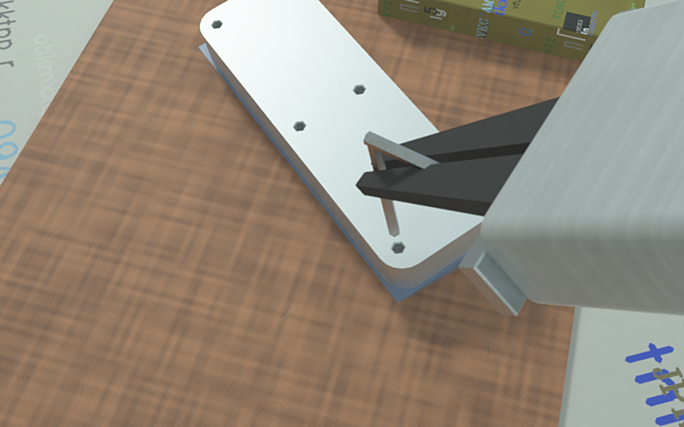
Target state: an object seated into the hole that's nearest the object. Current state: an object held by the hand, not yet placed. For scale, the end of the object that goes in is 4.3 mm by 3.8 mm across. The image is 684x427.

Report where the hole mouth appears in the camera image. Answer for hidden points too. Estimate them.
(398, 247)
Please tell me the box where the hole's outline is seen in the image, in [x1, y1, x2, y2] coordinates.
[392, 242, 404, 252]
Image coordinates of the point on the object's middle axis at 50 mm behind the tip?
(378, 165)
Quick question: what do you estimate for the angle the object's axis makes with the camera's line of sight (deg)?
26 degrees
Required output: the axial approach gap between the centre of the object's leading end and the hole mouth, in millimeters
12.1 mm
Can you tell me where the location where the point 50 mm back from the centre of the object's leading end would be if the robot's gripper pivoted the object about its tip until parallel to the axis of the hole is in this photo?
(383, 157)
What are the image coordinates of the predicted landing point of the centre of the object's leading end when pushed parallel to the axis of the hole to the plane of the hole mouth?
(396, 247)
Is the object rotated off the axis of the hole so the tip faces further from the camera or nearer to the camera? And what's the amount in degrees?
further, 3 degrees
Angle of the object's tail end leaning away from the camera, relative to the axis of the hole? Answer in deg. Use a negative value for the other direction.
-3
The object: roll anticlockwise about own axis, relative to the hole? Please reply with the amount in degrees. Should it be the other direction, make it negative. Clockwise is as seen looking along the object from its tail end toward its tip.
+24
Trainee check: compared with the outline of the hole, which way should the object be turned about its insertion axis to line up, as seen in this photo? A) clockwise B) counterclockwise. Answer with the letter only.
A
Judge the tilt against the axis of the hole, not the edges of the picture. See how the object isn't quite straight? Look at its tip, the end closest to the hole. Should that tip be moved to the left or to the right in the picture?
Left
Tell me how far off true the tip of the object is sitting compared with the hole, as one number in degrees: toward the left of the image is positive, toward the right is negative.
-2°
